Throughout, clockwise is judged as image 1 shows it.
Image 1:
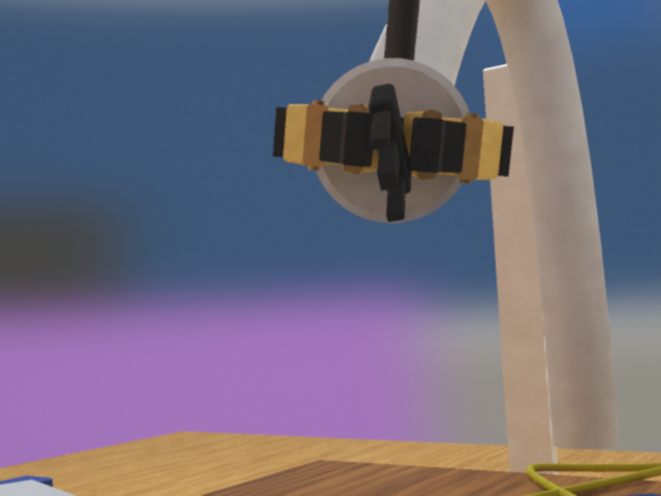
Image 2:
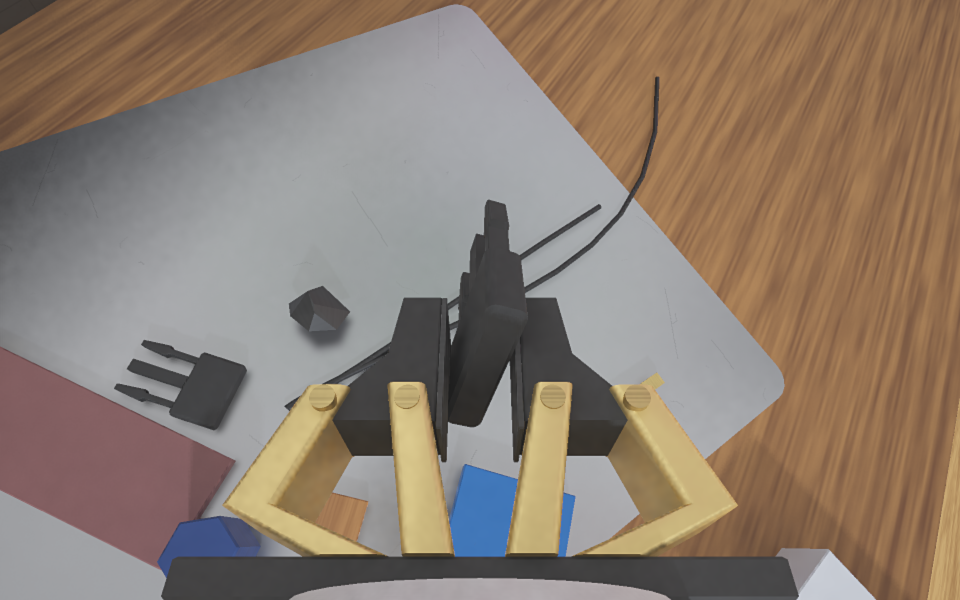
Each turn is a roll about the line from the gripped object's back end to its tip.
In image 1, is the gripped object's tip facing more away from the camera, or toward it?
Toward

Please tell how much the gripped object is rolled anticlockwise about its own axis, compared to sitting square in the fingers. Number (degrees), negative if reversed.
17
